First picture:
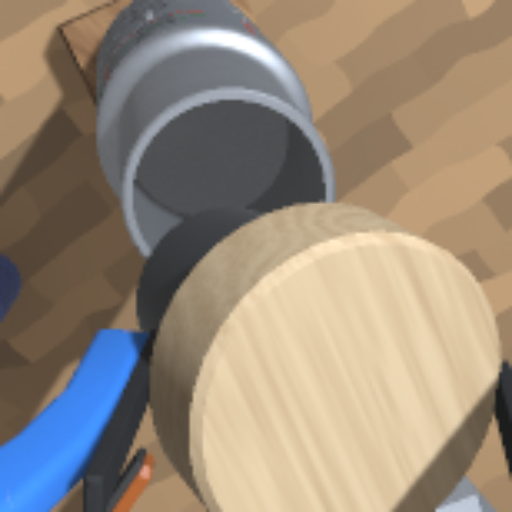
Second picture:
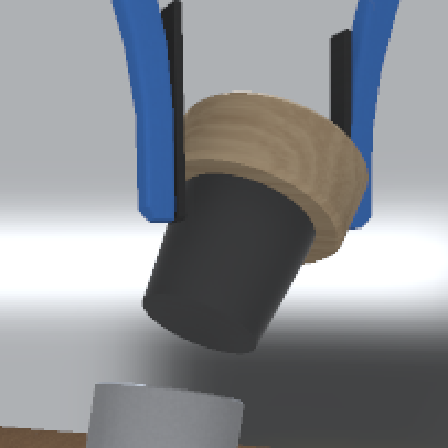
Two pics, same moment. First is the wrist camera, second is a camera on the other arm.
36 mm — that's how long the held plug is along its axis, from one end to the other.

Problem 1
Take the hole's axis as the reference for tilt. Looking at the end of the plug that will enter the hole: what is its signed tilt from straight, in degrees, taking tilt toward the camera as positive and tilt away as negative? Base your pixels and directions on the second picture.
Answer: 10°

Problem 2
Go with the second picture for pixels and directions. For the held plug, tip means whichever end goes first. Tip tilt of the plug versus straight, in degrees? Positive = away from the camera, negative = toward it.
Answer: -10°

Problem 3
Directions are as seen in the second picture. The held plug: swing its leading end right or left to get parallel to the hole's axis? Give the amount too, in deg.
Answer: 15 degrees right

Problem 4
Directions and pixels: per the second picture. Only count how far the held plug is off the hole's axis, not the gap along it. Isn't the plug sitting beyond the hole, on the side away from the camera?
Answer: No

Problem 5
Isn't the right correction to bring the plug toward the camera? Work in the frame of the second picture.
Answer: No
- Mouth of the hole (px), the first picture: (229,194)
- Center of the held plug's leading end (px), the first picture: (219,292)
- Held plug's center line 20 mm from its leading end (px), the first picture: (288,348)
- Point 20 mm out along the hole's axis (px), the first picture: (246,237)
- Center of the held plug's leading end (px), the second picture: (198,325)
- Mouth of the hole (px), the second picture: (168,393)
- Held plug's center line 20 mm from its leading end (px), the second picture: (240,229)
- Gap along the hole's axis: 13 mm
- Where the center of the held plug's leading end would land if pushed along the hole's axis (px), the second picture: (188,392)
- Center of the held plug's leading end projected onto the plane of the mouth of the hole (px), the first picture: (211,261)

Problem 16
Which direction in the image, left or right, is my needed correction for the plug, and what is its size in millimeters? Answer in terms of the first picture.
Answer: Right, 5 mm
